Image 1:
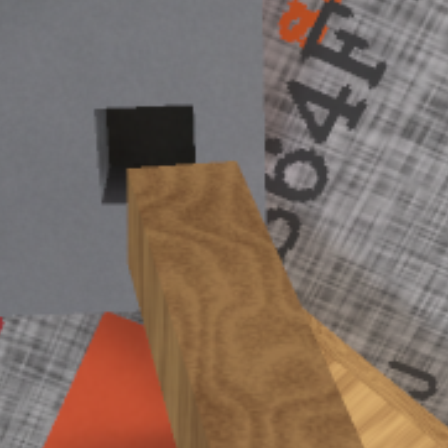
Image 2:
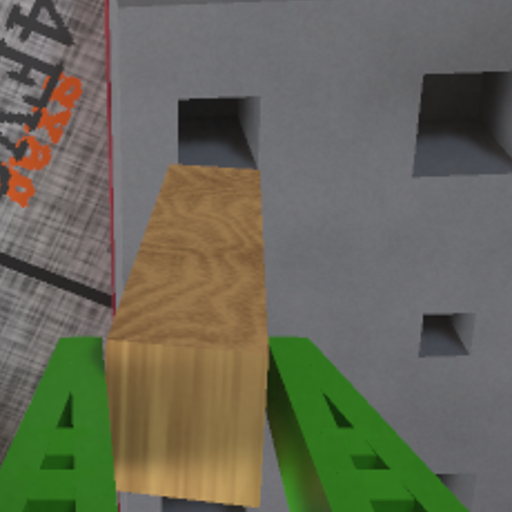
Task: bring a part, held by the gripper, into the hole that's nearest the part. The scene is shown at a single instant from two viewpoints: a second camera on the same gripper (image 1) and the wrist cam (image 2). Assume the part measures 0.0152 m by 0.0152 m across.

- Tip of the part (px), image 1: [180, 212]
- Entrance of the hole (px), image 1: [146, 155]
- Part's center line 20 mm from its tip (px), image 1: [209, 296]
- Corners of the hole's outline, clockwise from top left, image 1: [94, 108], [193, 104], [197, 200], [100, 204]
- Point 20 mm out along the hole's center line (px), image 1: [142, 188]
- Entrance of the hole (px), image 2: [218, 134]
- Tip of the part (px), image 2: [212, 210]
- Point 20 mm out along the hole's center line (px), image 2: [235, 184]
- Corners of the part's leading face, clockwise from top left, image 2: [169, 164], [260, 169], [255, 257], [165, 250]
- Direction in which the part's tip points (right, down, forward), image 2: [0.18, -0.14, 0.97]
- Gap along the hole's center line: 30.3 mm
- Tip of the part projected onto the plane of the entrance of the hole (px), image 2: [190, 132]
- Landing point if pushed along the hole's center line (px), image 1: [180, 159]

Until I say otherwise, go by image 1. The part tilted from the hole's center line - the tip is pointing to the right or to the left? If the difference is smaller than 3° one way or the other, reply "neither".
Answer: Left

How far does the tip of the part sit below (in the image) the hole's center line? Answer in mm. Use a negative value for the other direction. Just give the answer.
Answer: 0.6

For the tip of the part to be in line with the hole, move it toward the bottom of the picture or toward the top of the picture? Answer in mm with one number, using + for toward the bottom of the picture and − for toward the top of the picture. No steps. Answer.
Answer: -0.6

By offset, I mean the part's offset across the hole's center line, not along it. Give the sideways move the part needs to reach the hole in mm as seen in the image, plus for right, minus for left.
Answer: -5.6 mm

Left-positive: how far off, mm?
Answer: -5.6 mm

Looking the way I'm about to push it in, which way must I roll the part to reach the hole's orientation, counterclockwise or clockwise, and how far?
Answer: Counterclockwise, 2°.

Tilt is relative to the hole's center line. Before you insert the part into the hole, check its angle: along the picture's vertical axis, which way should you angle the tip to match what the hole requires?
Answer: Down

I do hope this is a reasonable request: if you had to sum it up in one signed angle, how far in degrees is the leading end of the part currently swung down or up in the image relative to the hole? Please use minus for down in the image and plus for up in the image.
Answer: +16°

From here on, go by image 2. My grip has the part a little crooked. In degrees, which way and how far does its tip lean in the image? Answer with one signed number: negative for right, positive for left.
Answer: -5°
